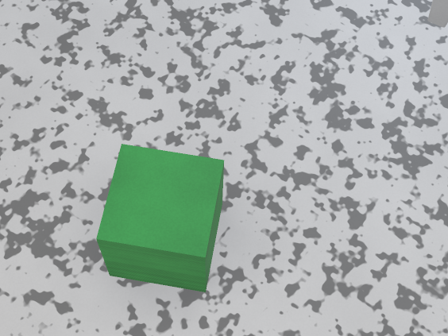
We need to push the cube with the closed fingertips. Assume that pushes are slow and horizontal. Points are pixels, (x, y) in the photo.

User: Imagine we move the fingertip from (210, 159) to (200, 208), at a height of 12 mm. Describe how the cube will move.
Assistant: It slides, and turns clockwise by about 25° (seen from above).
